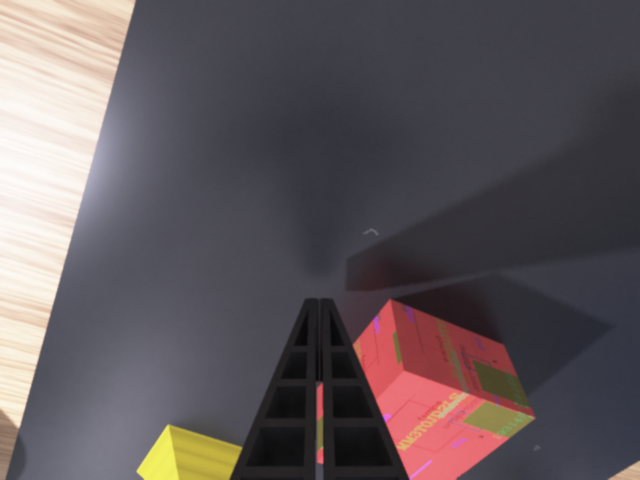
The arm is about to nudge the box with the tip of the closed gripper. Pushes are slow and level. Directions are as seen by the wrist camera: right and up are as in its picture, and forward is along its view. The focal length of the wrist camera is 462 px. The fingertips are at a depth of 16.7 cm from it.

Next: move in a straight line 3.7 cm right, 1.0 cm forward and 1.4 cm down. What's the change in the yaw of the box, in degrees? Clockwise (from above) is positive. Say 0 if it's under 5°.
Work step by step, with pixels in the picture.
The push goes from (319, 314) to (416, 346).
In the picture, it goes mostly right.
The center of mass is at (413, 401). Projected to the push's height, it's at (412, 396).
The push's line passes above the center of mass.
Pushing right, above the center of mass, turns it clockwise.
Answer: 25
